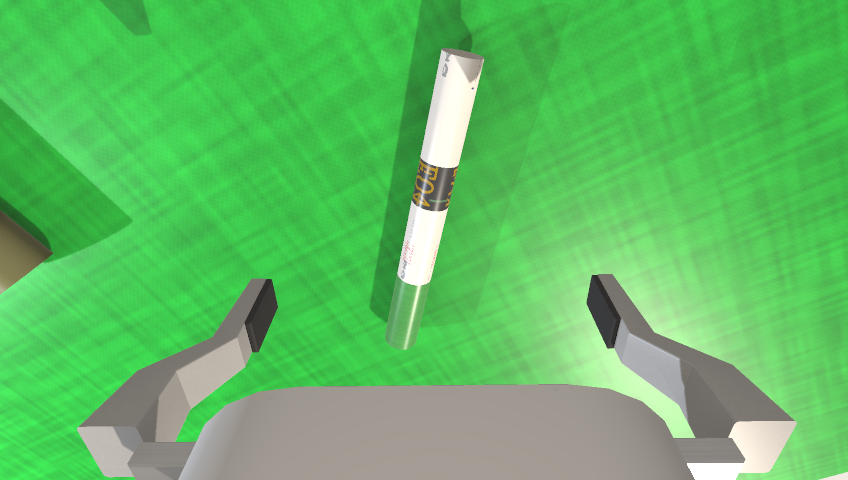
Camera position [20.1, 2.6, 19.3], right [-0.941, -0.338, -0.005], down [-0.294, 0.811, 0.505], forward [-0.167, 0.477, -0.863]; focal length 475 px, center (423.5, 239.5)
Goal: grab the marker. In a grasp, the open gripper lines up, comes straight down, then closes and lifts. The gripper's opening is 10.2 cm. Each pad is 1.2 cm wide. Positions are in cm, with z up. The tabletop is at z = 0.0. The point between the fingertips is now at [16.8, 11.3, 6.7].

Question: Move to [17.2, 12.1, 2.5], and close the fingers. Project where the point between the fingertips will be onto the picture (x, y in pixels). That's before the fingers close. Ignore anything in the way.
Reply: [415, 243]

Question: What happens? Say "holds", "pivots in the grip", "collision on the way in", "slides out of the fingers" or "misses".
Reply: misses

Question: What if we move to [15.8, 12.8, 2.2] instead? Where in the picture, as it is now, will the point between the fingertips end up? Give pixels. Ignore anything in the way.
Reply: [440, 261]

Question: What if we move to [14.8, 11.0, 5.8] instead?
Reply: [489, 286]

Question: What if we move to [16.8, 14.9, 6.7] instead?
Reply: [396, 367]

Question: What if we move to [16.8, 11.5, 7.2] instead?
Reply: [428, 305]
